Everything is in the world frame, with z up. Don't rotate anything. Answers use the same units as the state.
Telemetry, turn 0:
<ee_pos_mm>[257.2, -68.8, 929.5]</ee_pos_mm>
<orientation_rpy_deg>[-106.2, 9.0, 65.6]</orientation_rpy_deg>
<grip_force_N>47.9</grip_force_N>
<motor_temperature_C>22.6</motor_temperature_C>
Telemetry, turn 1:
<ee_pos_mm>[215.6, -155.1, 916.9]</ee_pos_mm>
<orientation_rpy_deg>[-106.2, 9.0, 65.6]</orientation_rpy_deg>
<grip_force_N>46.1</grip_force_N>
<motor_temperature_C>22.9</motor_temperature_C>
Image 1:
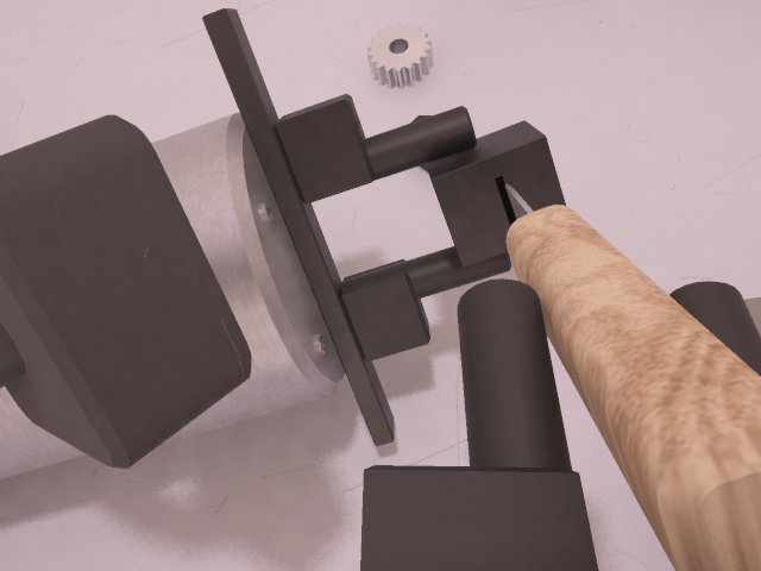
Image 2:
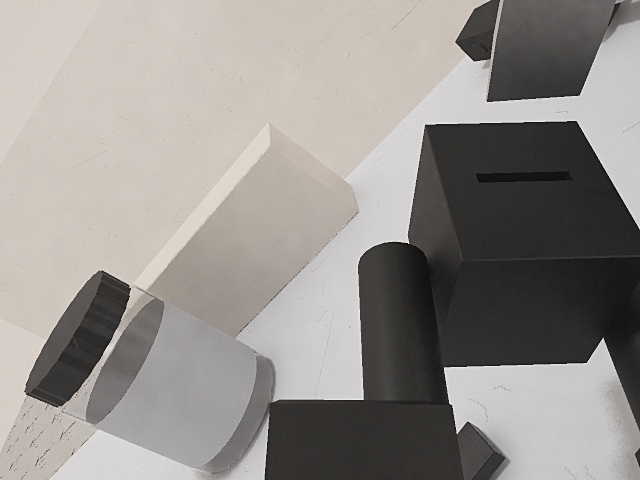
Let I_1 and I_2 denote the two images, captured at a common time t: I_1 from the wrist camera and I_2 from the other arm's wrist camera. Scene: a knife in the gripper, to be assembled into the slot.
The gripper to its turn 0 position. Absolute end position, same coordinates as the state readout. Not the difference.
[257.2, -68.8, 929.5]
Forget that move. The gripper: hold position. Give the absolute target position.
[215.6, -155.1, 916.9]
